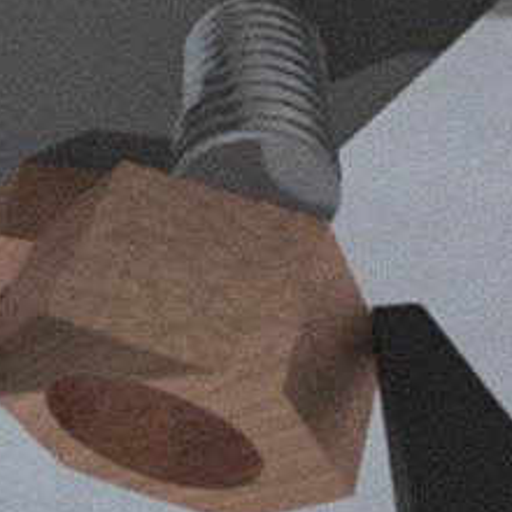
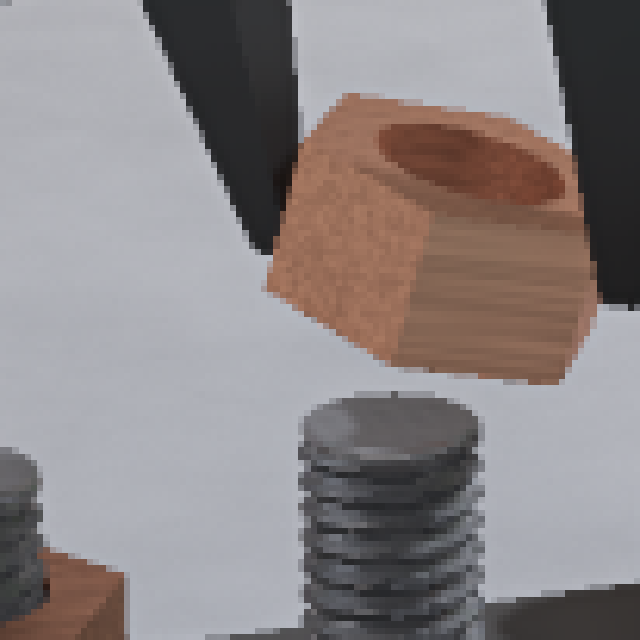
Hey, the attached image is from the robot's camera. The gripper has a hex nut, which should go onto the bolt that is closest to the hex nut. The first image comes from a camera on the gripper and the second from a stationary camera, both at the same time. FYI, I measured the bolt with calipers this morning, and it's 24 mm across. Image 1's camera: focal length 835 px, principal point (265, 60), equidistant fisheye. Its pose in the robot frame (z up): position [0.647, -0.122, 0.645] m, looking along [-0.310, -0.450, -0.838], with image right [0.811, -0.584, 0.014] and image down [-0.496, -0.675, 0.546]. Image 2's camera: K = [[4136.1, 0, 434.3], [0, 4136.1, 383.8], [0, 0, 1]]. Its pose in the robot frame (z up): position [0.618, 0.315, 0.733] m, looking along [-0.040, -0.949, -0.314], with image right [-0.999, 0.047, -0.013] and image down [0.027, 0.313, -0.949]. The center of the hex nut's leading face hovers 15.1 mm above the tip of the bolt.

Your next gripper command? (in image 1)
Tilt the hex nut's tail end 15° right and 6° towards the camera, pivoting on its leading end. Move the hex nut 0.6 cm right and 0.1 cm towards the camera. Then push it straight on.
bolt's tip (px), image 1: (255, 202)
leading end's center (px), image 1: (207, 292)
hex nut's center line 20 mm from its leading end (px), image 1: (153, 435)
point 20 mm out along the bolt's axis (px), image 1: (256, 319)
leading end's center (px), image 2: (429, 311)
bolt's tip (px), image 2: (390, 419)
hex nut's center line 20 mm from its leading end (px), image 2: (470, 166)
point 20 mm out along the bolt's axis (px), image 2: (387, 269)
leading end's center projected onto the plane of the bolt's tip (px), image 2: (431, 425)
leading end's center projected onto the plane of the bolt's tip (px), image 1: (211, 206)
